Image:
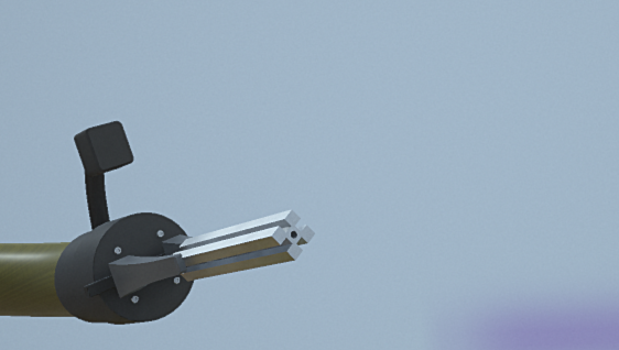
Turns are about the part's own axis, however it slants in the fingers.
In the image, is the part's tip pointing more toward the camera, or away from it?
Toward
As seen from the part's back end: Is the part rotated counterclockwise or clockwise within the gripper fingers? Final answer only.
Clockwise
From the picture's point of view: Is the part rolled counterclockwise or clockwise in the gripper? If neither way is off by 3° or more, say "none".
Counterclockwise
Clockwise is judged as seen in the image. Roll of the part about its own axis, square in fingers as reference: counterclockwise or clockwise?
Counterclockwise
